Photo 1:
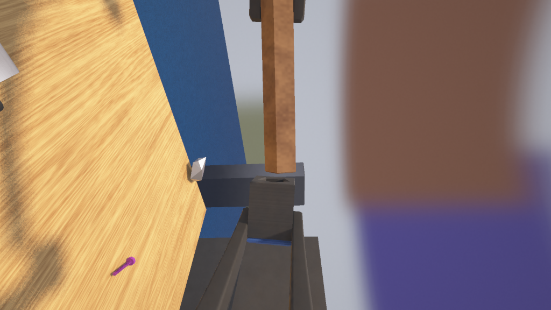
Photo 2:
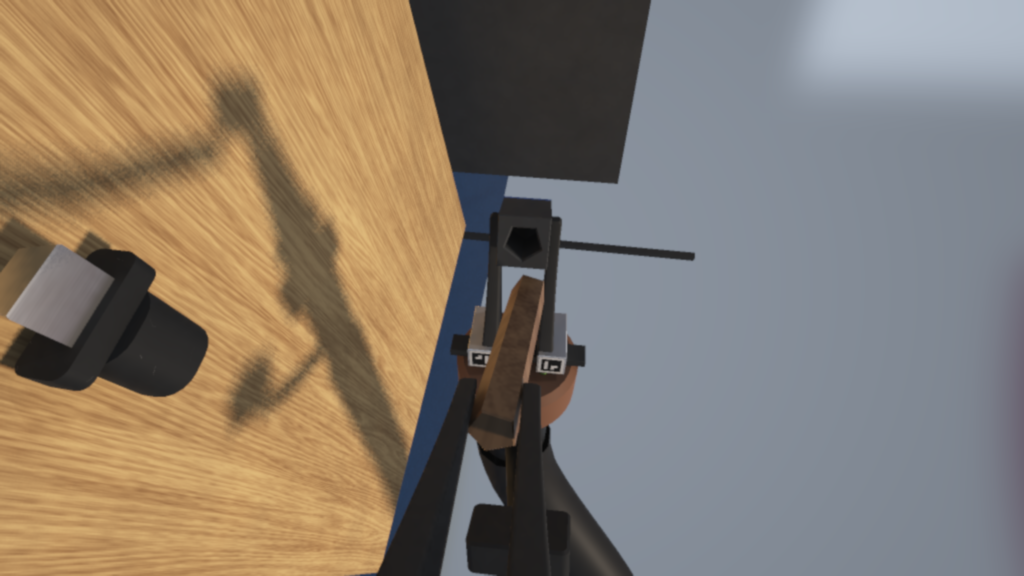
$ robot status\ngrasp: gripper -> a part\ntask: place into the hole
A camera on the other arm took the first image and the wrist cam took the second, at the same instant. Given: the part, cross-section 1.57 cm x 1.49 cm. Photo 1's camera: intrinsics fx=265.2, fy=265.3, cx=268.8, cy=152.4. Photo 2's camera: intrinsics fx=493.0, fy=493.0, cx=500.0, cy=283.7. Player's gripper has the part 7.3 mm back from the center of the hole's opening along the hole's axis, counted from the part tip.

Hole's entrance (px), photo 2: (523, 243)
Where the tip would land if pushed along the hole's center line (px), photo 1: (280, 186)
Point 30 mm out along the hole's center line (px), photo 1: (277, 127)
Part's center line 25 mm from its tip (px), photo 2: (522, 316)
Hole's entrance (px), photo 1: (274, 179)
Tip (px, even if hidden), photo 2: (529, 289)
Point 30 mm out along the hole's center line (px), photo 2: (519, 268)
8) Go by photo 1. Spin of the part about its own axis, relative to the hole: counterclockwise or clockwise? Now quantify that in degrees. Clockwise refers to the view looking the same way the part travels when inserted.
12.1° clockwise
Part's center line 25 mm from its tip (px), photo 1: (280, 121)
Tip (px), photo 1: (281, 171)
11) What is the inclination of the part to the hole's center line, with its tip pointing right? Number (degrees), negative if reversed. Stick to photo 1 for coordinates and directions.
4.6
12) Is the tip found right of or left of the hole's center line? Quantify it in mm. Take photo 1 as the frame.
4 mm right
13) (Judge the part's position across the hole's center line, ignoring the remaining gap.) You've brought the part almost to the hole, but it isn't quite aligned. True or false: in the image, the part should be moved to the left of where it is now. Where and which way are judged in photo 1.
True
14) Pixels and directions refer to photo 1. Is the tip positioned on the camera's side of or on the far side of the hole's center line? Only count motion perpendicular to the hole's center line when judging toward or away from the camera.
Camera's side
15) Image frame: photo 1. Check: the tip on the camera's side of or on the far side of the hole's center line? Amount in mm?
20 mm to the camera's side
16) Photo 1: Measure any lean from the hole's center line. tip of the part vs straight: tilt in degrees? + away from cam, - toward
+1.7°
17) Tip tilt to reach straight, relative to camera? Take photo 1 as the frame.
1.7° toward the camera.
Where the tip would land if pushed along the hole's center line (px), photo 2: (530, 282)
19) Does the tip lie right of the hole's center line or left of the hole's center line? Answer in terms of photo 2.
Right
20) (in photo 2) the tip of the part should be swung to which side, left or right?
left
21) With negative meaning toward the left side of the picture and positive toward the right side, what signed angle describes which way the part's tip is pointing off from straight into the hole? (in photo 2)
+4.5°
